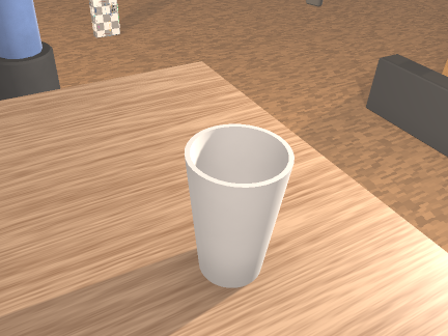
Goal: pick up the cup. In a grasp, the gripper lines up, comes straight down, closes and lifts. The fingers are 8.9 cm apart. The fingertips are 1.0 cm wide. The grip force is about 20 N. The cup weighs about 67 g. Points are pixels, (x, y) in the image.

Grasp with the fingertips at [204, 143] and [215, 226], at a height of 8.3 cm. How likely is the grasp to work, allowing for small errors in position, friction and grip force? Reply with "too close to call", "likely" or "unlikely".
too close to call
